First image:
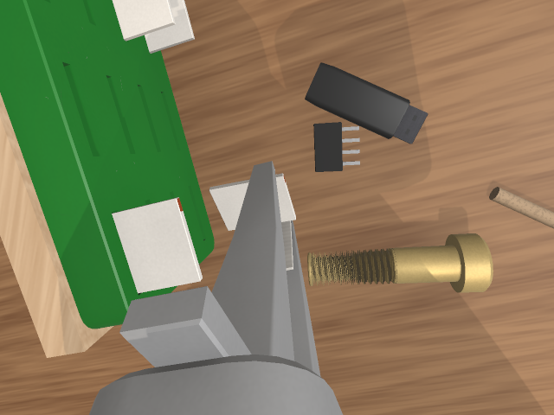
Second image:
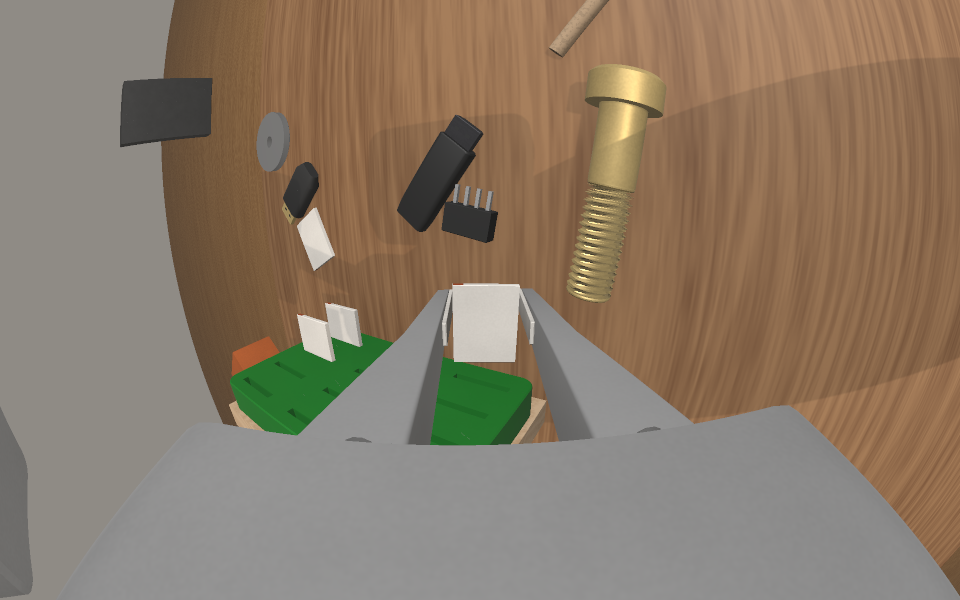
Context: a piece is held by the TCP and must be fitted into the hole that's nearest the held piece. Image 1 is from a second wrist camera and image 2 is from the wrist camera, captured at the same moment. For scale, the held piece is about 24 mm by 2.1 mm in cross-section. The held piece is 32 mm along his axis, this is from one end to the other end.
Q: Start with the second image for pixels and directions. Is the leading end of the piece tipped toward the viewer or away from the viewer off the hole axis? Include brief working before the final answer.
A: Leading end at (484, 361)
30 mm back along its center line: (486, 289)
If it were straight, that would be at (483, 288)
The difference has a component of 1.2 px toward the viewer
At about 0.84 px/mm, that's 1.2 / 0.84 = 1.4 mm
Its tail end leans asin(1.4 / 30) = 3° that way, so its leading end points away from the viewer
So: Away

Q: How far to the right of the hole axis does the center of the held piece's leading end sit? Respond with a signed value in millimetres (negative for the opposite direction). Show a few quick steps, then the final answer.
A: Leading end at (484, 361), hole at (481, 382)
Gap along the axis ≈ 9.7 mm
Pushed straight in, it lands at (484, 381)
Its miss has a component of 3.6 px to the right
Scale that way ≈ 2.47 px/mm
Offset = 3.6 / 2.47 = 1.5 mm
So: 1.5

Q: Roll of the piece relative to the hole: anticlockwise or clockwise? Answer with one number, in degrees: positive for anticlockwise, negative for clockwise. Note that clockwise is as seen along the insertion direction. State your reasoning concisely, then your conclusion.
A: Across its leading end, its midline runs from (453, 360) to (514, 361)
Matched to the hole, that would run from (458, 353) to (512, 369)
So it's rolled about 29° anticlockwise
So: 29
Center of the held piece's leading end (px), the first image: (219, 209)
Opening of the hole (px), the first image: (197, 213)
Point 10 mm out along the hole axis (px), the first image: (218, 208)
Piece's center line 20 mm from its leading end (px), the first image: (262, 202)
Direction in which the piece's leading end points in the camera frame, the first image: [-0.97, 0.17, 0.20]
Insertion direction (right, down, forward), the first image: [-0.96, 0.22, 0.18]
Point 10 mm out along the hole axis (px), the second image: (480, 361)
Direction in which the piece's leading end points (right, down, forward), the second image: [-0.01, 0.93, 0.38]
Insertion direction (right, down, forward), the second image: [0.01, 0.94, 0.33]
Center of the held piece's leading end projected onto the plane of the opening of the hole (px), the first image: (198, 214)
